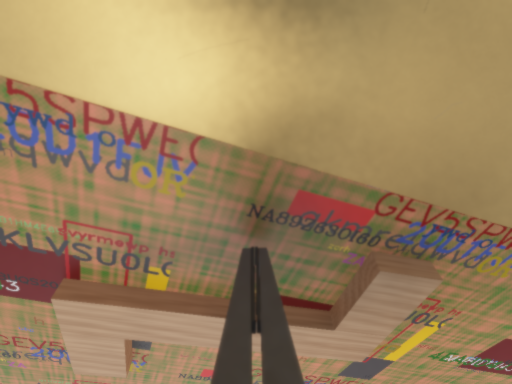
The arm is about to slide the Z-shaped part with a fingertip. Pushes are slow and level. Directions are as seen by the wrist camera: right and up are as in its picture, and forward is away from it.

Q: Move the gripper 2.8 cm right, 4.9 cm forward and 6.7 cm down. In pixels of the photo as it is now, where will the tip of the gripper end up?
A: (304, 352)

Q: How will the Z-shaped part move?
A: It slides, and turns clockwise by about 20° (seen from above).

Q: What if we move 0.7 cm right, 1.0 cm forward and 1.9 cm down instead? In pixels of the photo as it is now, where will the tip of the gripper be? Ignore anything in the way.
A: (271, 291)

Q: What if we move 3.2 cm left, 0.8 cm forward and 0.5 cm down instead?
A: (179, 261)
